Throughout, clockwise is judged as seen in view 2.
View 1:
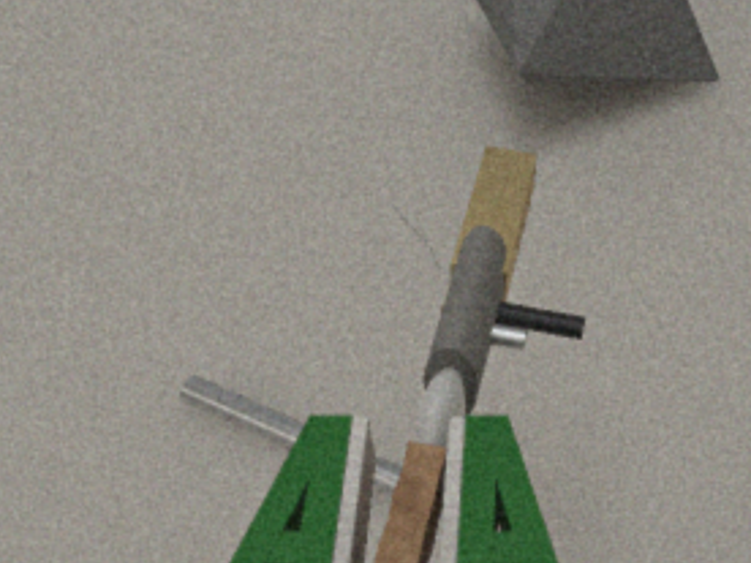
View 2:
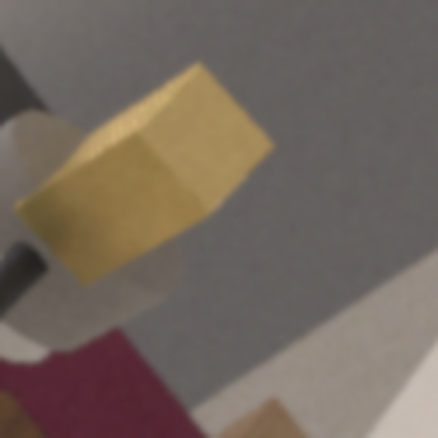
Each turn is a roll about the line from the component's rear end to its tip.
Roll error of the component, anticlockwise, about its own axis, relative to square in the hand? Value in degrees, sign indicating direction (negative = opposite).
4
